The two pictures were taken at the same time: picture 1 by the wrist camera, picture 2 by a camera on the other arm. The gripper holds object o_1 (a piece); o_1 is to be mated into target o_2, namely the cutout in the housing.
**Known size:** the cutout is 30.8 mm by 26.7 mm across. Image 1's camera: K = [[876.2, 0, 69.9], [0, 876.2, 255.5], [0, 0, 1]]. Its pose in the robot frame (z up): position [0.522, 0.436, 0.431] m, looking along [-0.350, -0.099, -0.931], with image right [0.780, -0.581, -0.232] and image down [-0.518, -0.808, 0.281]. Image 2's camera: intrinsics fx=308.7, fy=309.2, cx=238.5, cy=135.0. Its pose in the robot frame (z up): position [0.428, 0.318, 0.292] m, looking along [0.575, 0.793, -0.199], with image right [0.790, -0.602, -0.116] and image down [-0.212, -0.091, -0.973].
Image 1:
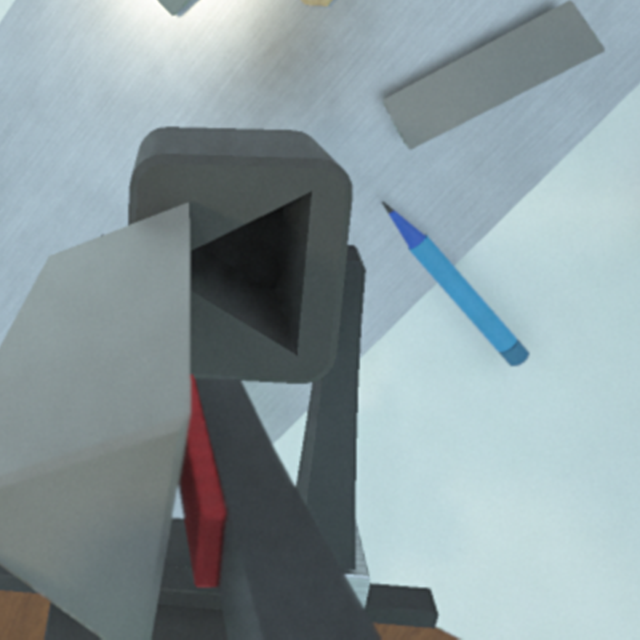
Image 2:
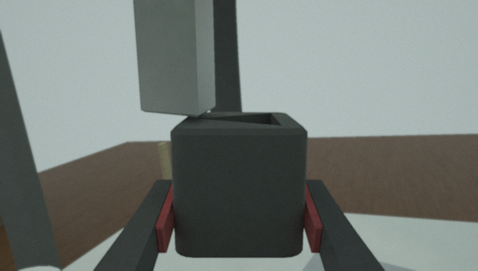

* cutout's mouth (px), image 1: (253, 273)
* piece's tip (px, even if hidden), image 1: (134, 267)
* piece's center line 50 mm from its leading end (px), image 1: (111, 383)
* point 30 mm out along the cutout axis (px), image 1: (270, 332)
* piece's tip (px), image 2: (185, 112)
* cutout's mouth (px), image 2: (249, 118)
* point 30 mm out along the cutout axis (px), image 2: (249, 24)
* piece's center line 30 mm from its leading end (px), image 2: (181, 17)
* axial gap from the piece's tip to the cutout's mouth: 2 mm
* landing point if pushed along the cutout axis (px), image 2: (185, 118)
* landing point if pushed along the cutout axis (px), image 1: (135, 264)
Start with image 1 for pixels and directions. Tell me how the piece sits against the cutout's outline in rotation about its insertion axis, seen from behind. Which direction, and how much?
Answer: Clockwise, 6 degrees
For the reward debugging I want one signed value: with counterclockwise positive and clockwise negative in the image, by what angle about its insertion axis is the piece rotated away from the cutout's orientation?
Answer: -6°
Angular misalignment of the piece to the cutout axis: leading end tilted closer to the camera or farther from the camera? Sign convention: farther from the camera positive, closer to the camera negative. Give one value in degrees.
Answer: 0
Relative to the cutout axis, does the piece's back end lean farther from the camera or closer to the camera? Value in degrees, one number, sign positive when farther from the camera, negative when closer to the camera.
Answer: 0
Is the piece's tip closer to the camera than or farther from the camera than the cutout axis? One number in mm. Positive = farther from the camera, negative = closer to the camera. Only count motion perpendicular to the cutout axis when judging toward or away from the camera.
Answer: -3
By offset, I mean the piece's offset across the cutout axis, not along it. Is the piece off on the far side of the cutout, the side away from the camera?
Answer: No
